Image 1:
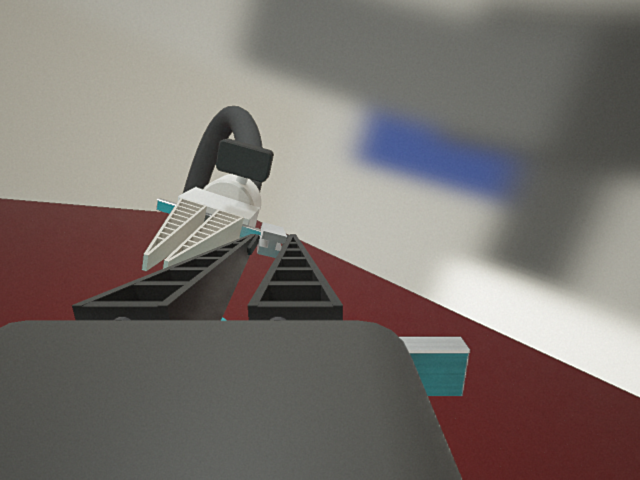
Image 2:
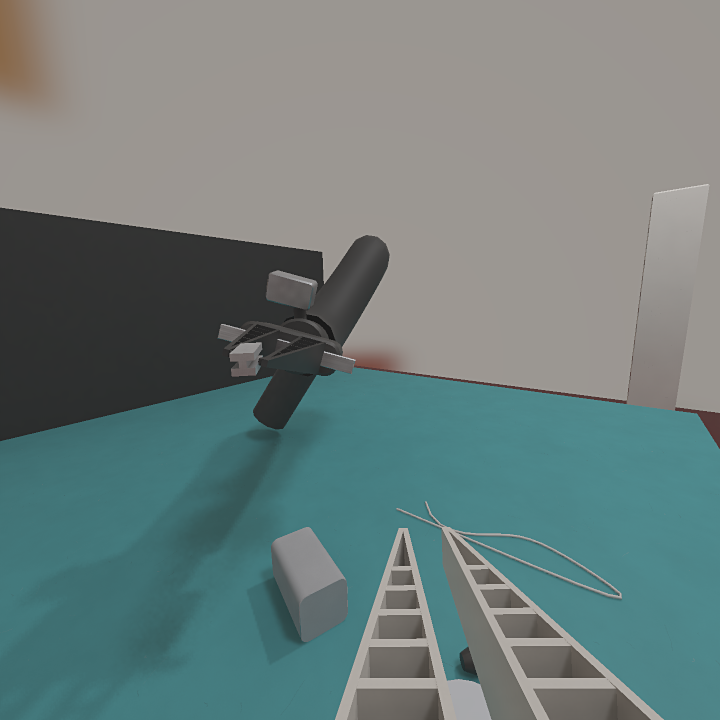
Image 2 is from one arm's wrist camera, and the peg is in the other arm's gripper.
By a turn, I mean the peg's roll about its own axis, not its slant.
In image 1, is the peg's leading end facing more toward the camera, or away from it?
Away
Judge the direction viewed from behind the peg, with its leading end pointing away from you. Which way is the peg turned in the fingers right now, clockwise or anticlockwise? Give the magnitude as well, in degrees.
Clockwise, 16°
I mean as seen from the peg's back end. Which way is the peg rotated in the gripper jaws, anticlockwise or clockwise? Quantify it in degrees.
Clockwise, 16°
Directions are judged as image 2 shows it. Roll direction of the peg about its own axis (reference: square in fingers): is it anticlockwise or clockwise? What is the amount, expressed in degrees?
Anticlockwise, 16°
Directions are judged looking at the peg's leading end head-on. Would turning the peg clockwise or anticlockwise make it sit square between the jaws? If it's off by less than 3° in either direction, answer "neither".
Clockwise
